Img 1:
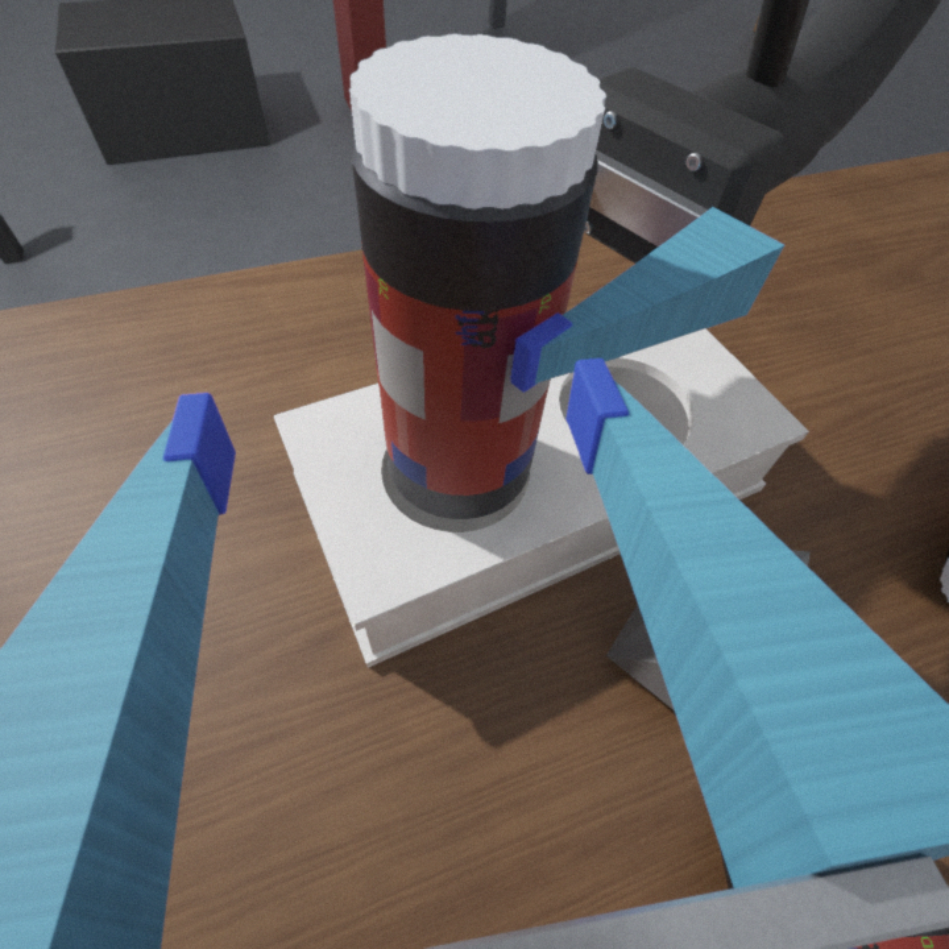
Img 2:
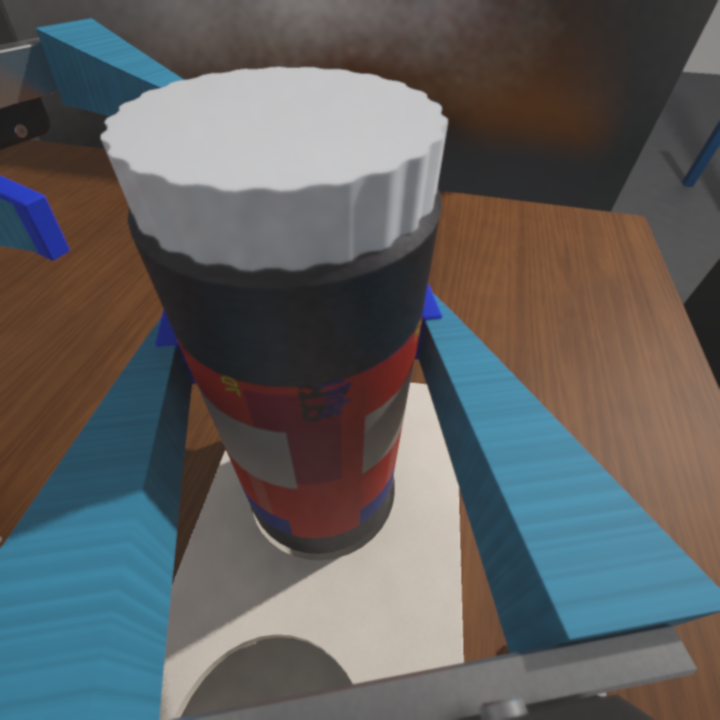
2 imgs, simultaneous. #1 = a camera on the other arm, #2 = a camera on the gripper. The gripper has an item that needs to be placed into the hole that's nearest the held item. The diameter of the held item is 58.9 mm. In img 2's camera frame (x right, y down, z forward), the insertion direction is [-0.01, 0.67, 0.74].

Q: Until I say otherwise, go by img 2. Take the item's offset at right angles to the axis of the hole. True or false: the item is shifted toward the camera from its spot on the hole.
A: True

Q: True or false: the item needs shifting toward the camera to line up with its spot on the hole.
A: False

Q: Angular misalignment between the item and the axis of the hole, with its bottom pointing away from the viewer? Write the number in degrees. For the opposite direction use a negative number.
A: 0
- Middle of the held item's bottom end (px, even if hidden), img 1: (459, 460)
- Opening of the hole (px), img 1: (455, 467)
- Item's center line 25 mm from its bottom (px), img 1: (461, 421)
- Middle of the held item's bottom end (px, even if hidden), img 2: (321, 481)
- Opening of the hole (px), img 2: (322, 482)
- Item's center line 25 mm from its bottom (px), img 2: (317, 451)
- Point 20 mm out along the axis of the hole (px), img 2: (320, 460)
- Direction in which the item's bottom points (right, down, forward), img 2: [-0.01, 0.67, 0.74]
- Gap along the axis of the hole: 4 mm
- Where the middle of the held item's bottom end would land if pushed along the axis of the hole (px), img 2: (321, 485)
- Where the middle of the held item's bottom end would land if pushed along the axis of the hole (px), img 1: (459, 466)

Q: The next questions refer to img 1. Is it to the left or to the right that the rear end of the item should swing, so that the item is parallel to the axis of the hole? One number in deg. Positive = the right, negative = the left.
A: 0
